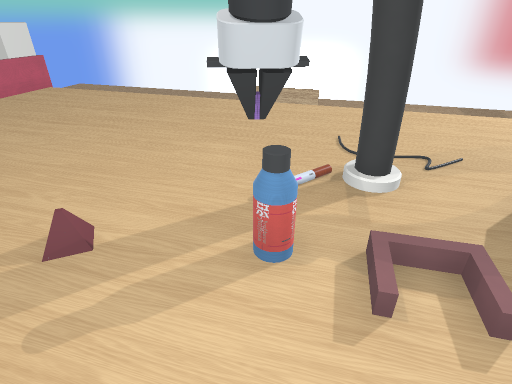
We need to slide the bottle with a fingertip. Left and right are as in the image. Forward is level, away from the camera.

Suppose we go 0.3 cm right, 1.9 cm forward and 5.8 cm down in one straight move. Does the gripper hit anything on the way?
No
